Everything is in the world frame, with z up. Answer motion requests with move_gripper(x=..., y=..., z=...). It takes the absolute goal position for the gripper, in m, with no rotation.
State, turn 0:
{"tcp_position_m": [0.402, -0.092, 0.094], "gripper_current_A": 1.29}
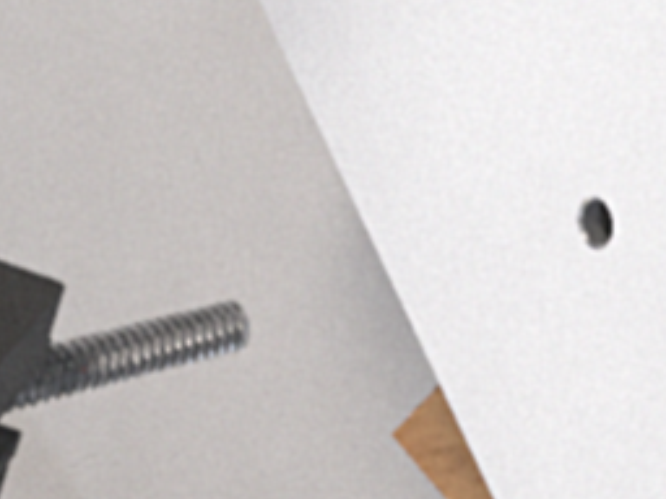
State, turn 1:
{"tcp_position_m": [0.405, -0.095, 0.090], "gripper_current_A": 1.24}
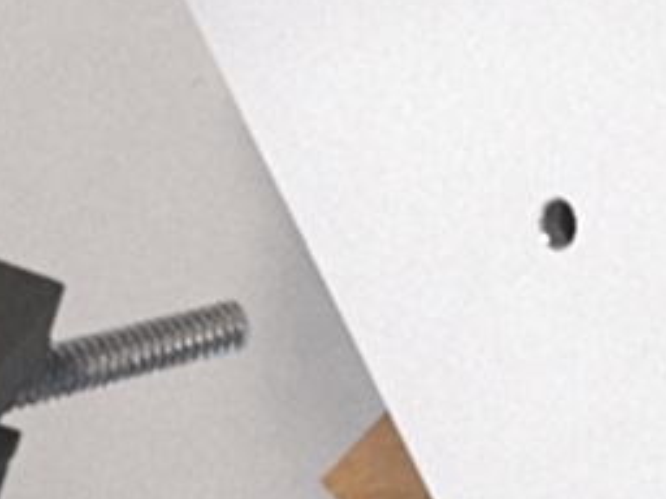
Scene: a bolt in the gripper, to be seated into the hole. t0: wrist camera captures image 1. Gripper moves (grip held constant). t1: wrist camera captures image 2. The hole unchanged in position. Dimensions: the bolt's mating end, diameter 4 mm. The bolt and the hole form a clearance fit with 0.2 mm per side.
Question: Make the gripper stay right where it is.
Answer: move_gripper(x=0.405, y=-0.095, z=0.090)
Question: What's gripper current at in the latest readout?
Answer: 1.24 A
